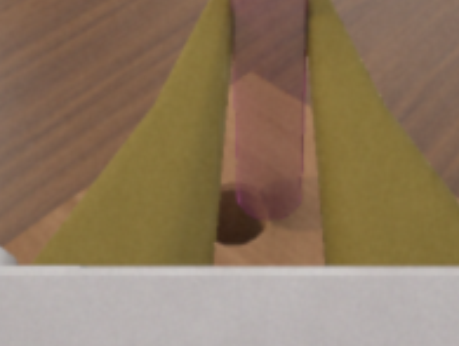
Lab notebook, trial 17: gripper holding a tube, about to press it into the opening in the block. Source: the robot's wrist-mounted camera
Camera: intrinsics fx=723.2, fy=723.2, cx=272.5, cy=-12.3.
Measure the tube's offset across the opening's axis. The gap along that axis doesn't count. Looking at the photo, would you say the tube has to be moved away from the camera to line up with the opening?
No

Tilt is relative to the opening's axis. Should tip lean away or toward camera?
away

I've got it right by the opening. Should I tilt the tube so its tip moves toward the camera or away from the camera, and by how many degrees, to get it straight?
Tip away from the camera, 7°

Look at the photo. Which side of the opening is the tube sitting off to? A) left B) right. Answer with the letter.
B
